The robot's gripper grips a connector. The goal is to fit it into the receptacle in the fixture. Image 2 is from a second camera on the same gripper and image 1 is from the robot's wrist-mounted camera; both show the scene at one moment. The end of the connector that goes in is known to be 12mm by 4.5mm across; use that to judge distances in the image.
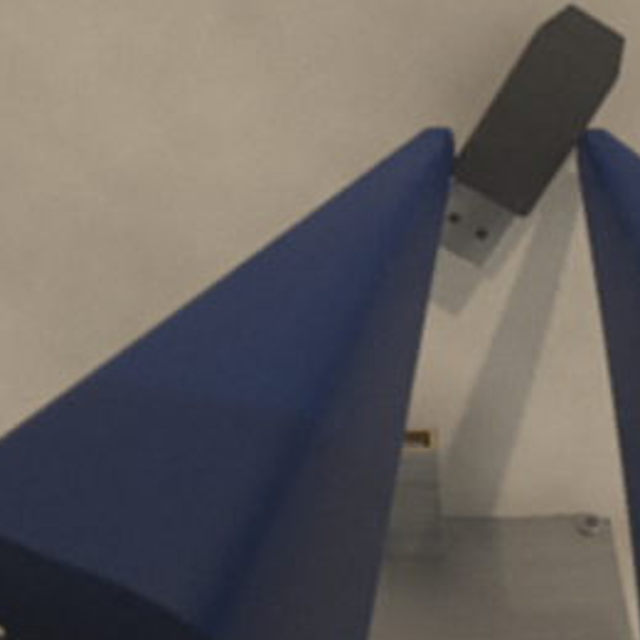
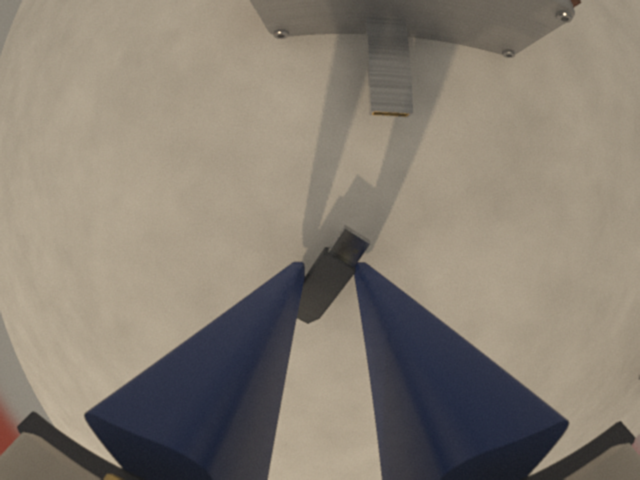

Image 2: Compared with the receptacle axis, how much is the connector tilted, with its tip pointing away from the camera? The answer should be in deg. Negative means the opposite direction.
-1

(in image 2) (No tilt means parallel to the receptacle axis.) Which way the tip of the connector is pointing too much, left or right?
It points too much to the right.

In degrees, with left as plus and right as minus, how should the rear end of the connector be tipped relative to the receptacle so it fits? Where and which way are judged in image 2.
-32°
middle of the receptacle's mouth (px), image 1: [400, 438]
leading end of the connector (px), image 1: [451, 247]
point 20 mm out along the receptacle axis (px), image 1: [392, 365]
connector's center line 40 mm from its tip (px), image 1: [579, 48]
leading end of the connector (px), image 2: [357, 233]
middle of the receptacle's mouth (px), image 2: [390, 114]
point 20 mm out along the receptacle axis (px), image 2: [390, 167]
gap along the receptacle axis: 45.5 mm
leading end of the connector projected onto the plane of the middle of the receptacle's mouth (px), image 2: [358, 113]
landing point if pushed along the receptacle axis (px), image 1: [458, 437]
